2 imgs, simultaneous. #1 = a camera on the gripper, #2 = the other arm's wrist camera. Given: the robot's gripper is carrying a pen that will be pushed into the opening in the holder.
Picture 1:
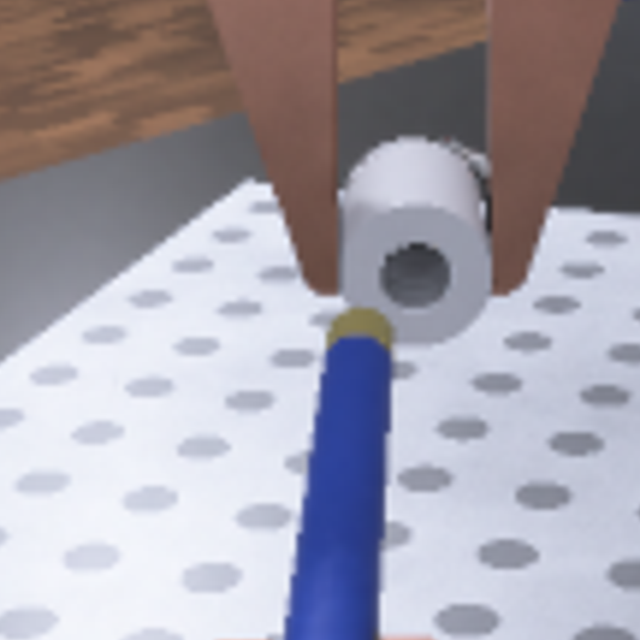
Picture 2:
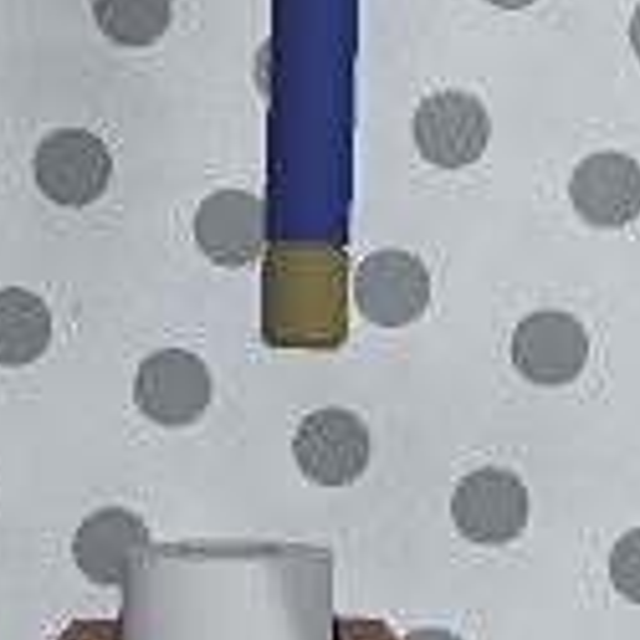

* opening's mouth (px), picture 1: [416, 277]
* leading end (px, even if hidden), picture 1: [361, 335]
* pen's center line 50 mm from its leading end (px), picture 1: [343, 508]
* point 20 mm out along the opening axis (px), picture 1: [419, 333]
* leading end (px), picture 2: [303, 349]
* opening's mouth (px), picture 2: [227, 549]
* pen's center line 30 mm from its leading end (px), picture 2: [313, 53]
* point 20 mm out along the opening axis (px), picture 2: [227, 352]
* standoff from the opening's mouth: 20 mm
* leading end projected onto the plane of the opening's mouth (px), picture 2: [303, 549]
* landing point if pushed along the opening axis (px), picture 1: [361, 278]
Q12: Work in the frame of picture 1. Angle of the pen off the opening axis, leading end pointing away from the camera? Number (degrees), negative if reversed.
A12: +2
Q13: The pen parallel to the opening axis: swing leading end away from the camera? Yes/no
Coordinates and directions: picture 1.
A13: no
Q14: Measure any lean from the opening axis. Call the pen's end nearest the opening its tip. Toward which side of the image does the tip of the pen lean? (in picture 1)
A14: Right
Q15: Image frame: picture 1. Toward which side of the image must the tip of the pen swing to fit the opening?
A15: Left
